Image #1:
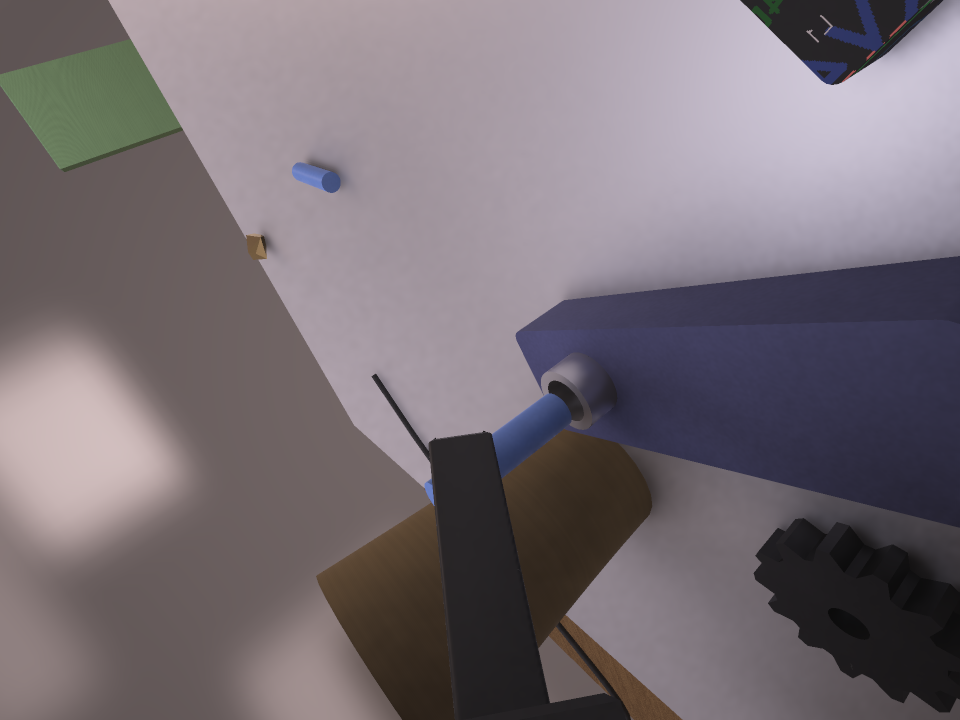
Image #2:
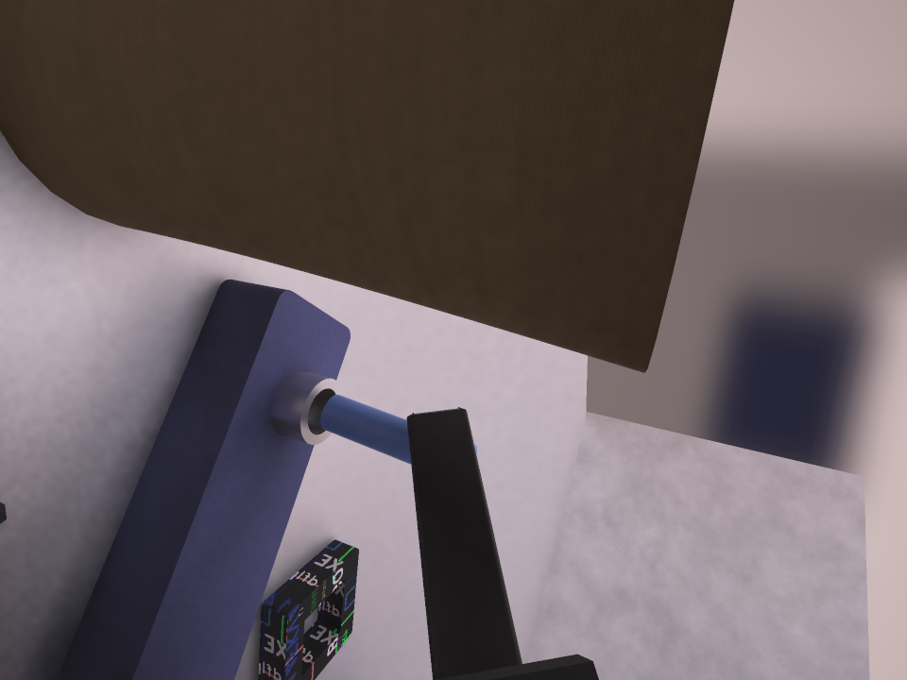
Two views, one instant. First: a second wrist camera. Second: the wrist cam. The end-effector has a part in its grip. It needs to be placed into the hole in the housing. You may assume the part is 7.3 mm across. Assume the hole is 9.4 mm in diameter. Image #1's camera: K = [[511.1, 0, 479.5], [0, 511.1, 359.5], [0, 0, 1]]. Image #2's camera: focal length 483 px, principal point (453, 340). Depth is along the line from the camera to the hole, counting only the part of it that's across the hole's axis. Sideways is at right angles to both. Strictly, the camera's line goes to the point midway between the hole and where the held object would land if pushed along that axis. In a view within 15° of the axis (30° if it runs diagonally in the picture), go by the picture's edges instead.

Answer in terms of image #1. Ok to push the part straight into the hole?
Not yet. Tilt the part's rear end 6° away from the camera, pivoting on its tip. Then slide it straight in.
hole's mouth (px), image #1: (565, 401)
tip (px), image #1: (557, 409)
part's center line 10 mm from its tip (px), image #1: (520, 437)
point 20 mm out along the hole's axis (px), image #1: (487, 462)
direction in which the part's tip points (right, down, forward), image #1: [0.75, -0.47, 0.47]
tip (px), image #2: (332, 412)
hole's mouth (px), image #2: (323, 411)
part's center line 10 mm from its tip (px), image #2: (375, 429)
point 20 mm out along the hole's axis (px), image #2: (412, 437)
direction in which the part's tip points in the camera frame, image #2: [-0.91, -0.27, 0.31]
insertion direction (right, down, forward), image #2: [-0.92, -0.19, 0.35]
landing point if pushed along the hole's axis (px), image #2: (322, 409)
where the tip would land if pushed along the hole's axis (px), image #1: (565, 403)
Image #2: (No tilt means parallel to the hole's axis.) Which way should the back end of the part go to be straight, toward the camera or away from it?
Toward the camera, by 3°.
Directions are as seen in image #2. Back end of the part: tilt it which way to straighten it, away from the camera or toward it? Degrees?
Toward the camera, 3°
